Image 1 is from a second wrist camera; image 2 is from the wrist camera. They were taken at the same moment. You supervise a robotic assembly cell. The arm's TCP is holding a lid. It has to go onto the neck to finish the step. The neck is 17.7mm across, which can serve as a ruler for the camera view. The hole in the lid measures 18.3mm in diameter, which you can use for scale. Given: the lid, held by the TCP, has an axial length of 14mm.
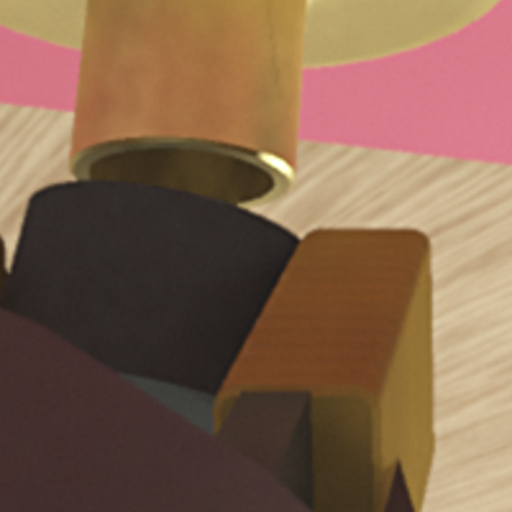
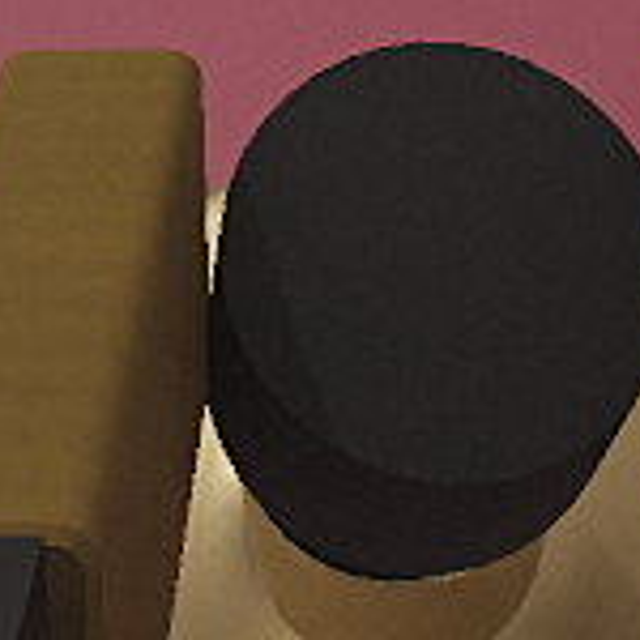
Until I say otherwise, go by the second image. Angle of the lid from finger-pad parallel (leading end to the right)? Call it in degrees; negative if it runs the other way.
-8
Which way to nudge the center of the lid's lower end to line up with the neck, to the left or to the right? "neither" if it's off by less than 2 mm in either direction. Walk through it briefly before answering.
Leading end at [411, 358], neck at [394, 417]
Gap along the axis ≈ 3.6 mm
Pushed straight on, it lands at [411, 383]
Its miss has a component of 17.8 px to the right
Scale that way ≈ 18.26 px/mm
Offset = 17.8 / 18.26 = 1.0 mm
Final answer: neither
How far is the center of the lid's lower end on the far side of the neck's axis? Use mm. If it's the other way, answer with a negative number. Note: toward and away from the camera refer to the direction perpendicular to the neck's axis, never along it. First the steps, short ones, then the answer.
The second image: leading end at [411, 358], neck at [394, 417]
The first image: leading end at [171, 228], neck at [182, 178]
Let g be the gap along the axis, d the offset away from the second image's camera, and s the offset to the right in the second image
s ≈ 1.0 mm
In the second image it looks 3.0 mm out along the axis: 0.35 g + 0.94 d - 0.01 s = 3.0
In the first image it looks 4.0 mm out along the axis: 0.95 g + 0.31 d + 0.08 s = 4.0
Solving: g = 3.5 mm, d = 1.9 mm
Final answer: +1.9
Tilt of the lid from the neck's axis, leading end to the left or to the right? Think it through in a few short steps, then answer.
Leading end at [411, 358]
10 mm back along its center line: [437, 283]
If it were straight, that would be at [410, 281]
The difference has a component of 27.5 px to the right
At about 19.88 px/mm, that's 27.5 / 19.88 = 1.4 mm
Its tail end leans asin(1.4 / 10) = 8° that way, so its leading end points to the left
Final answer: Left
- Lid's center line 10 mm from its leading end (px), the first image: [142, 350]
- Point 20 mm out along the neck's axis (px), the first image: [159, 429]
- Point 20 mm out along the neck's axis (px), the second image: [389, 262]
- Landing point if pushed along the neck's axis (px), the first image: [175, 186]
